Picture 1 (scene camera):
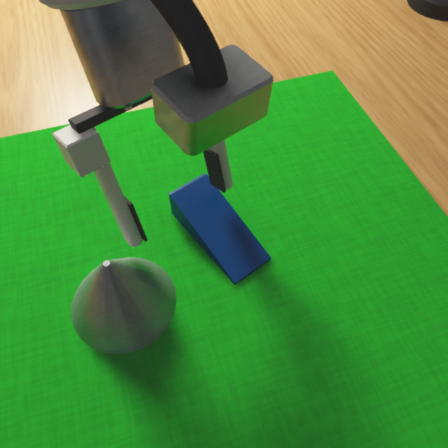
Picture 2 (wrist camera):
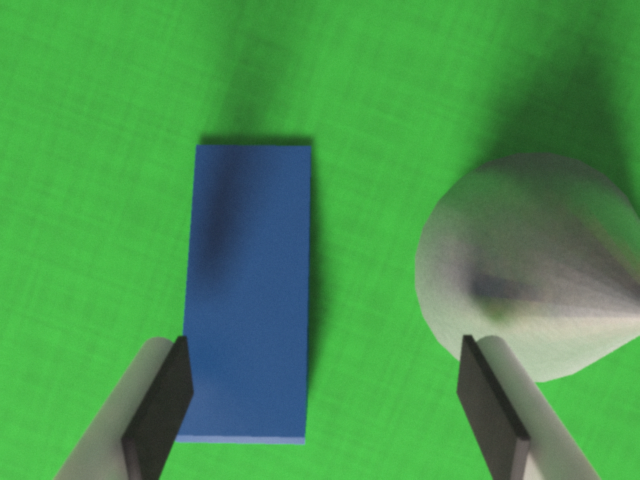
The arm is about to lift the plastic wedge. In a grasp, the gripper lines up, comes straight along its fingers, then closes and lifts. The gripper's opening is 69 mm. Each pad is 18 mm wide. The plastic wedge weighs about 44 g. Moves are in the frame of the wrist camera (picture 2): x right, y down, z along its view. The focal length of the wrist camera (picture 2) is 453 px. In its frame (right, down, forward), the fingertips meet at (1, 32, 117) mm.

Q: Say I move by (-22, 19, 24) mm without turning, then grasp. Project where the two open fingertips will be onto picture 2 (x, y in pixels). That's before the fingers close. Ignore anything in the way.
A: (142, 403) and (364, 402)

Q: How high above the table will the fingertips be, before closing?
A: 14 mm

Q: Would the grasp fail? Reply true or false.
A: false

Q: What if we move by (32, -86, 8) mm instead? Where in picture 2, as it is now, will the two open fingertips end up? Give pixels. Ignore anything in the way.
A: (313, 43) and (565, 41)

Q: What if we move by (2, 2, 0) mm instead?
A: (200, 372) and (467, 372)

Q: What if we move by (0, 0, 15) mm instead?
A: (206, 350) and (442, 349)

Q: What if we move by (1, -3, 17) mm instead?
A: (210, 338) and (443, 337)

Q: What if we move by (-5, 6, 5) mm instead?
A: (176, 383) and (433, 383)
